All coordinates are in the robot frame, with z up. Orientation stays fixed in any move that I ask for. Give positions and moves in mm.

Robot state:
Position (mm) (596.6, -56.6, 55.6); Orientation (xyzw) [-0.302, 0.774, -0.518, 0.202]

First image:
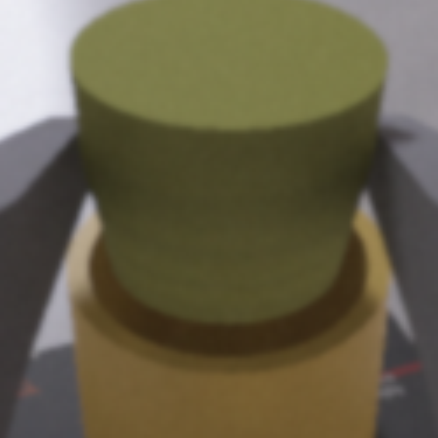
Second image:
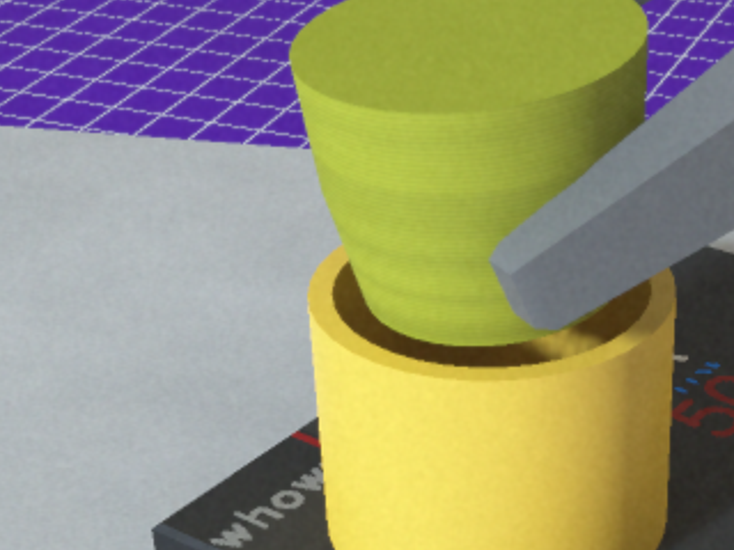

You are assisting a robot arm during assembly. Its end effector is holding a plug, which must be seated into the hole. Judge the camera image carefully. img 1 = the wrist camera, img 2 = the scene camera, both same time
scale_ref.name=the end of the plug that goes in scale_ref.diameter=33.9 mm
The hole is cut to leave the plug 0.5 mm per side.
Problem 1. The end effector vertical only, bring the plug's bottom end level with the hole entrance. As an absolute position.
(596.6, -56.6, 54.4)
